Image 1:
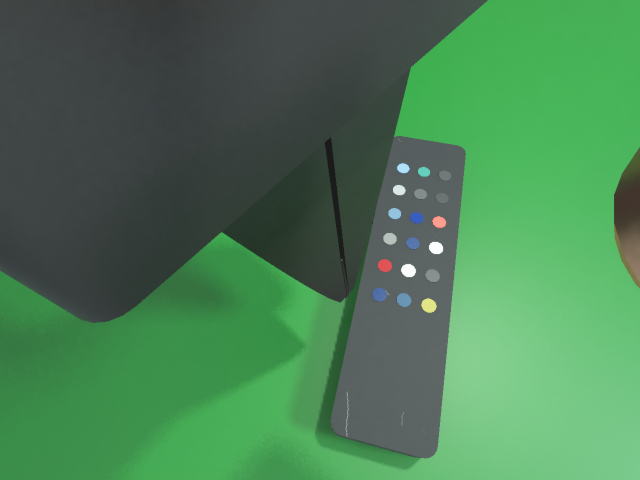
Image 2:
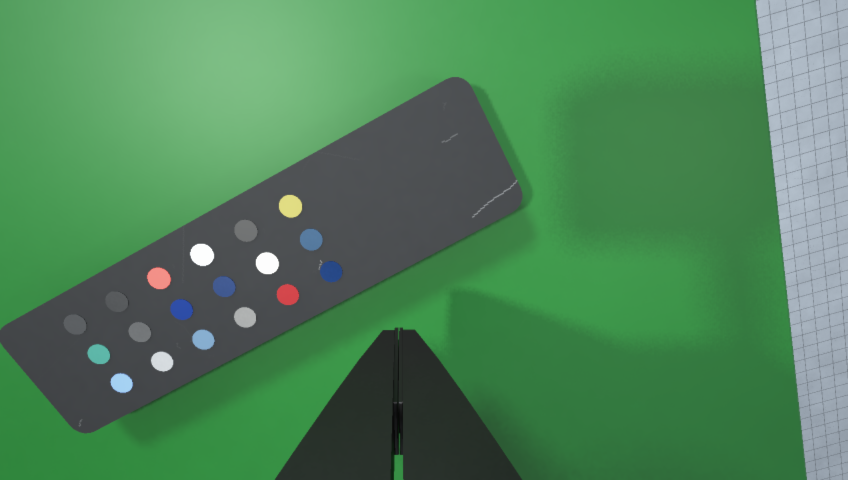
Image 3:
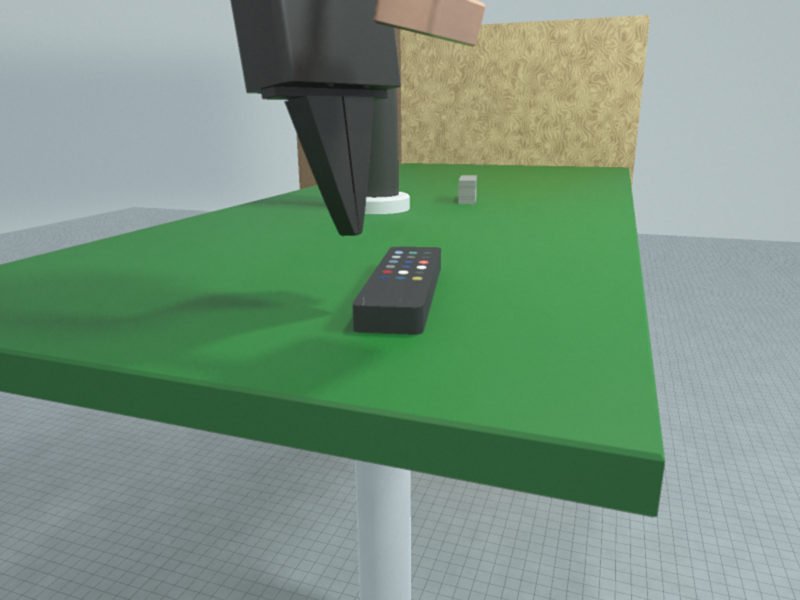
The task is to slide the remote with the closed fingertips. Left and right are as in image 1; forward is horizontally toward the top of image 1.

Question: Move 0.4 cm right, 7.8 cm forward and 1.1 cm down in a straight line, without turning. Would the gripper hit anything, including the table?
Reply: No.
